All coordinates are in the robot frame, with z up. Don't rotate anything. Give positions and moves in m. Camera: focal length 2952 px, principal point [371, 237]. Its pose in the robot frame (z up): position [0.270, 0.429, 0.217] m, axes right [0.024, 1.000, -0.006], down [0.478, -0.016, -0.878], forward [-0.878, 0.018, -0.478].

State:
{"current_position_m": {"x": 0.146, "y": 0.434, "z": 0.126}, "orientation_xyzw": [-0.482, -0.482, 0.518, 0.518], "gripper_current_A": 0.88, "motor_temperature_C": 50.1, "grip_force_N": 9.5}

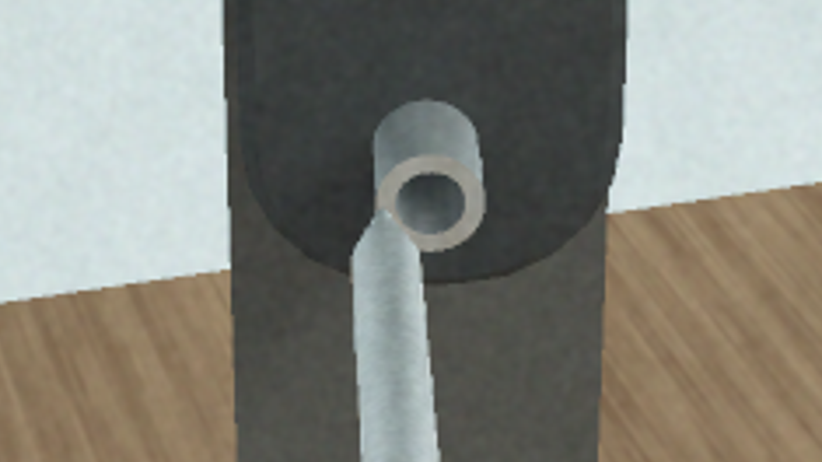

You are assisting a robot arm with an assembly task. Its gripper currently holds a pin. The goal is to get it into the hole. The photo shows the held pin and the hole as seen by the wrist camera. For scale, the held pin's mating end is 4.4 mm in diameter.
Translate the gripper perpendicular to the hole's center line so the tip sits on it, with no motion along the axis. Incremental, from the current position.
{"x": 0.000, "y": 0.004, "z": -0.005}
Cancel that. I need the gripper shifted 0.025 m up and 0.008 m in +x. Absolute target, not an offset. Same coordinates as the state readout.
{"x": 0.154, "y": 0.434, "z": 0.151}
